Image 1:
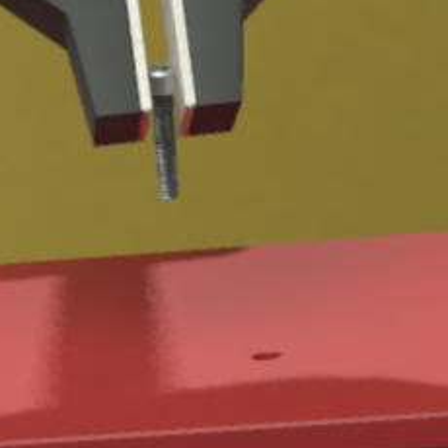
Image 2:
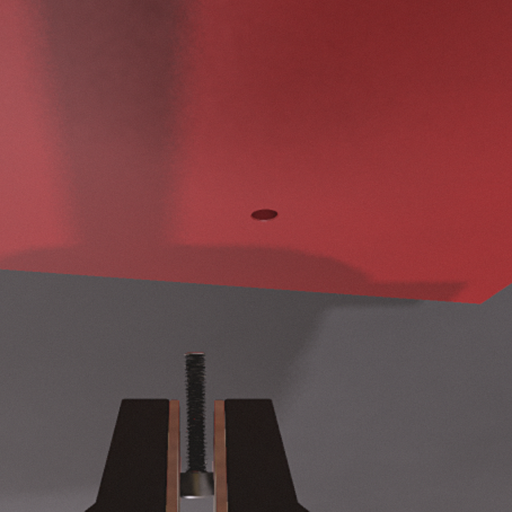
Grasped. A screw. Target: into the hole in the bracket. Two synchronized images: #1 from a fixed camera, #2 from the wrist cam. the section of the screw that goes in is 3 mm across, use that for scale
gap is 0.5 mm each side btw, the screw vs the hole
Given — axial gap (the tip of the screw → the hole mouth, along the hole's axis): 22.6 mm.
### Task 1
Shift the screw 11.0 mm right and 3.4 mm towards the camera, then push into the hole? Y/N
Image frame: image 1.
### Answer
No. Tilt the screw's back end 11° away from the camera, pivoting on its tip. Then make that move, and guide it straight in.
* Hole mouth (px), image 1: (266, 355)
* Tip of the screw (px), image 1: (169, 196)
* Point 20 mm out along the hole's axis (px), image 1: (253, 212)
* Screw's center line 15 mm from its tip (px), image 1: (161, 89)
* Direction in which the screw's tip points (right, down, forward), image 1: [0.04, 0.89, 0.46]
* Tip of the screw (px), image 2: (194, 353)
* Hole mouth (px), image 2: (264, 215)
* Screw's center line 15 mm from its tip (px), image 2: (196, 472)
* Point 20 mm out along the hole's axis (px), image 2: (270, 343)
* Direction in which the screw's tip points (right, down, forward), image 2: [-0.02, -0.95, 0.32]
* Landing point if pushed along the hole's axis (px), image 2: (195, 202)
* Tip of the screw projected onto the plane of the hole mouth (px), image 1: (185, 356)
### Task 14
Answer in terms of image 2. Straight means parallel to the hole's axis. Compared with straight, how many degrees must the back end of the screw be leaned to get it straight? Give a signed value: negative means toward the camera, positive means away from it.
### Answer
-11°
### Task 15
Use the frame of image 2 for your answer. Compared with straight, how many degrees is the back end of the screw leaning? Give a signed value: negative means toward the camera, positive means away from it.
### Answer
+11°
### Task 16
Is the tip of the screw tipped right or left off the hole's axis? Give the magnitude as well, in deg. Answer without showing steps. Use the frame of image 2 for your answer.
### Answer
0°
